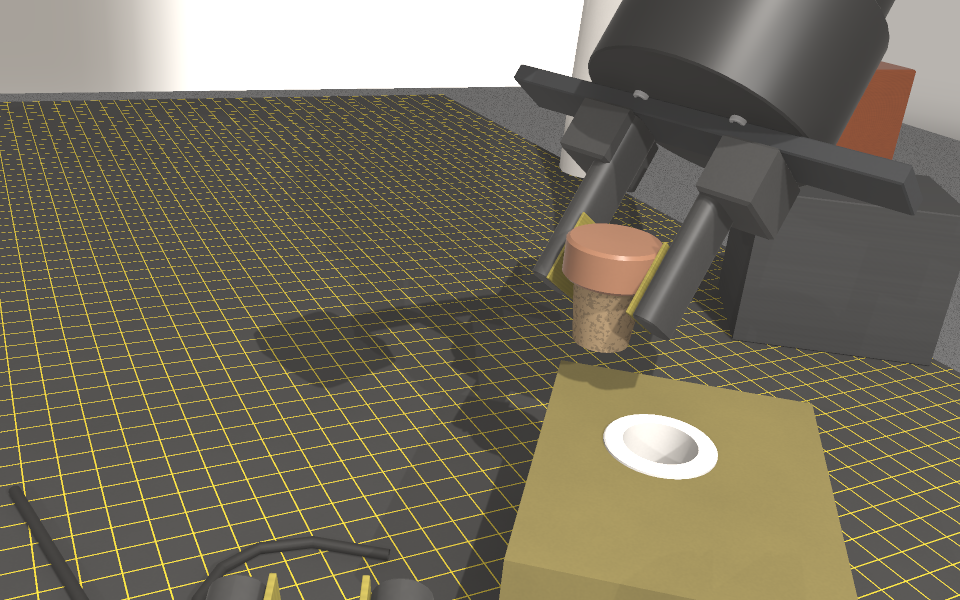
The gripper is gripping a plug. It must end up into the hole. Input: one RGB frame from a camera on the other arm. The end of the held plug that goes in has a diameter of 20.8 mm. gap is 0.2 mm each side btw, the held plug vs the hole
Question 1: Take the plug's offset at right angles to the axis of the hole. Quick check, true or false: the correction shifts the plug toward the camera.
True
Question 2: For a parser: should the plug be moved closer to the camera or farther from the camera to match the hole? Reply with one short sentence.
It should be moved closer to the camera.
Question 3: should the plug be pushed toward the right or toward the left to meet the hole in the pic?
toward the right
